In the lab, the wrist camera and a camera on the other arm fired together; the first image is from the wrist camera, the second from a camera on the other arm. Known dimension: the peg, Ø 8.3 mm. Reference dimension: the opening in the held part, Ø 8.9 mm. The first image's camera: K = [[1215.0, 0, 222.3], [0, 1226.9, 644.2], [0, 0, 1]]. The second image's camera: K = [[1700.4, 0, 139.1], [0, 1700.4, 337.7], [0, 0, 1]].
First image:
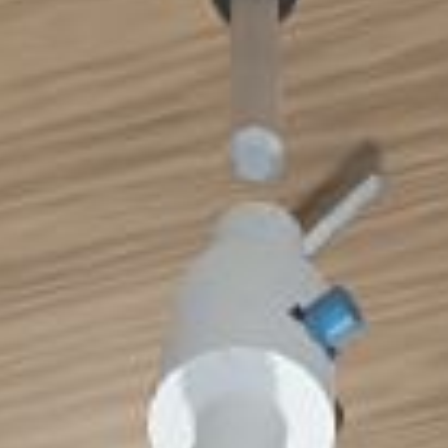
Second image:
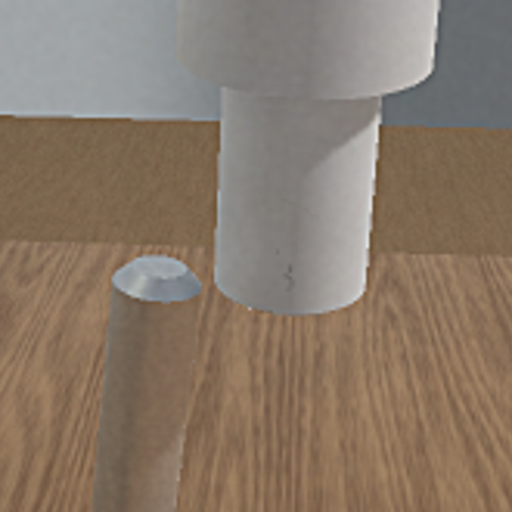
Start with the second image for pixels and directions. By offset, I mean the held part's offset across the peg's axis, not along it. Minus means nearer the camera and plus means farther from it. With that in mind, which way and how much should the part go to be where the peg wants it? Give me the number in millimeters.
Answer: +1.6 mm

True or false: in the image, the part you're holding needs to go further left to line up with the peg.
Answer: True

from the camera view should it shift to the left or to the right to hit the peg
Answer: to the left

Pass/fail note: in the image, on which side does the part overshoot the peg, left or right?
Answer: Right

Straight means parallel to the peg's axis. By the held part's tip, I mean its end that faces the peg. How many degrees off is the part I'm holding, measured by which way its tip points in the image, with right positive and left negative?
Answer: 4°

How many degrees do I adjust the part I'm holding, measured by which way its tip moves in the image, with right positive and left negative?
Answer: -4°

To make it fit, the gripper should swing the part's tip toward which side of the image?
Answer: Left
